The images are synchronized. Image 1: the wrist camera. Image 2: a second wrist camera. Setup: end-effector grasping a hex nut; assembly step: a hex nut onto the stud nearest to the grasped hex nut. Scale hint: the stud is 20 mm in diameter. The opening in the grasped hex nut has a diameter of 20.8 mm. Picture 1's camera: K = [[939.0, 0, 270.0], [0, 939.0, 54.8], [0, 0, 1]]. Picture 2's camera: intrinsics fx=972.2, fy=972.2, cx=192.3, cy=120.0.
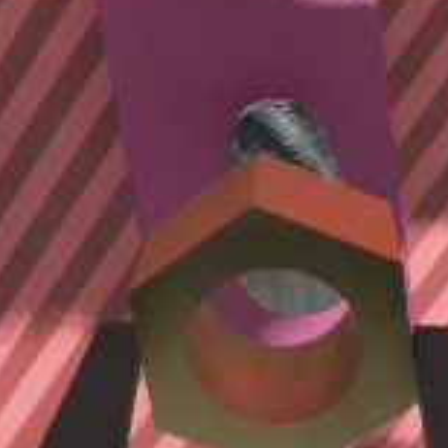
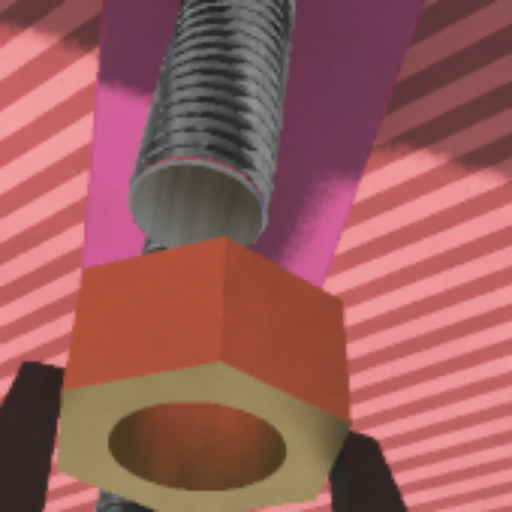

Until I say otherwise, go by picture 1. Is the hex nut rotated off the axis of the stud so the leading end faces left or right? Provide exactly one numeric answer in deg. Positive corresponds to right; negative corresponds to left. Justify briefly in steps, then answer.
Leading end at x=278, y=278
10 mm back along its center line: x=276, y=317
If it were straight, that would be at x=284, y=317
The difference has a component of 7.9 px left
At about 8.01 px/mm, that's 7.9 / 8.01 = 1.0 mm
Its tail end leans asin(1.0 / 10) = 6° that way, so its leading end points right
Final answer: 6
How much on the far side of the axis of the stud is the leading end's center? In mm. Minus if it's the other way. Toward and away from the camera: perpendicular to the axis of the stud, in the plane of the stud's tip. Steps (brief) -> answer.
Picture 1: leading end at x=278, y=278, stud at x=301, y=261
Picture 2: leading end at x=203, y=326, stud at x=196, y=213
Let g be the gap along the axis, d the offset away from picture 1's camera, and s the offset to the right in picture 1
s ≈ -3.7 mm
In picture 1 it looks 1.5 mm out along the axis: 0.47 g + 0.88 d + 0.02 s = 1.5
In picture 2 it looks 14.0 mm out along the axis: 0.74 g - 0.67 d + 0.03 s = 14.0
Solving: g = 13.9 mm, d = -5.7 mm
Final answer: -5.7
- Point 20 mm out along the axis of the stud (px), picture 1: x=316, y=333
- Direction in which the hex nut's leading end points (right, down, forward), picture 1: [0.03, -0.26, 0.97]
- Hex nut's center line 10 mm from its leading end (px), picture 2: x=200, y=395
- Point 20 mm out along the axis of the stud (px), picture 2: x=171, y=334
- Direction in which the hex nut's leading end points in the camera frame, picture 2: [0.06, -0.68, 0.73]
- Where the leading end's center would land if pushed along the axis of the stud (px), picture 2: x=218, y=244
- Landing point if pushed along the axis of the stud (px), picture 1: x=271, y=232
